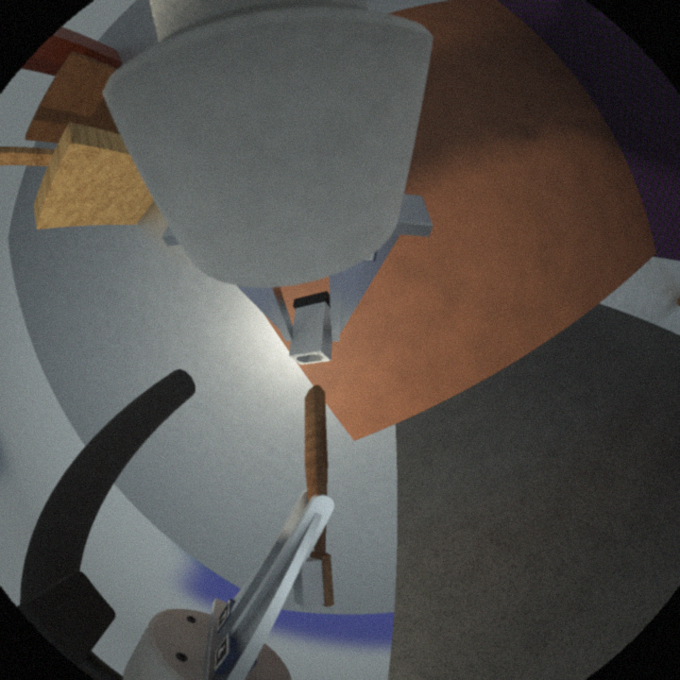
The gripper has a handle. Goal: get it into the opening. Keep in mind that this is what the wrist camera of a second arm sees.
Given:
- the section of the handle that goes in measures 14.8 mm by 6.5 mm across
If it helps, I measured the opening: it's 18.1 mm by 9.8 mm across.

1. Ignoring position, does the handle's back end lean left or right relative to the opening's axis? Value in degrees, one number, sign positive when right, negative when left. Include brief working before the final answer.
Leading end at (314, 388)
50 mm back along its center line: (316, 487)
If it were straight, that would be at (308, 487)
The difference has a component of 8.1 px right
At about 2.2 px/mm, that's 8.1 / 2.2 = 3.7 mm
Its back end leans asin(3.7 / 50) = 4° that way, so its leading end points left
So: 4

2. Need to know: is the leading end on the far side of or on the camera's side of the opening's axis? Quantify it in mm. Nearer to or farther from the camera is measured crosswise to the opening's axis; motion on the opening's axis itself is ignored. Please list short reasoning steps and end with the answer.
Leading end at (314, 388), opening at (309, 358)
Gap along the axis ≈ 25.1 mm
Pushed straight in, it lands at (317, 345)
Its miss has a component of 13.9 px towards the camera
Scale that way ≈ 0.74 px/mm
Offset = 13.9 / 0.74 = 18.8 mm
So: Camera's side, 18.8 mm

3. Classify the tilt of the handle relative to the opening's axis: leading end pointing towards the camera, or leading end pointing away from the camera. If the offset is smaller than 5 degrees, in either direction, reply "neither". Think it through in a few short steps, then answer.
If it were straight, the handle would be seen about 72° from end-on
It's seen about 63° from end-on
Its back end leans 72 - 63 = 9° towards the camera, so its leading end points away from the camera
So: Away

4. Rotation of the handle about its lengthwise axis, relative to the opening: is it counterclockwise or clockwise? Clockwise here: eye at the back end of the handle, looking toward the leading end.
Counterclockwise

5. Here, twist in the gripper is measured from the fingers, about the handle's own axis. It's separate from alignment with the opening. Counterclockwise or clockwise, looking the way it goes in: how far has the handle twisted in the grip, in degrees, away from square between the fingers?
clockwise, 14 degrees

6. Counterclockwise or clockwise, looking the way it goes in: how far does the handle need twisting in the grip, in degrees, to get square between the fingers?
counterclockwise, 14 degrees

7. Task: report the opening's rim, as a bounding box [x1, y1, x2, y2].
[296, 354, 323, 362]

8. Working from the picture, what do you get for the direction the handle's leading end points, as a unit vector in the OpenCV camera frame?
[-0.06, -0.80, 0.60]

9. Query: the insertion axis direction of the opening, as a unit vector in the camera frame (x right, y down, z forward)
[0.04, -0.88, 0.48]

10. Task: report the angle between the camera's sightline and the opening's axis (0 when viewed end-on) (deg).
66 degrees
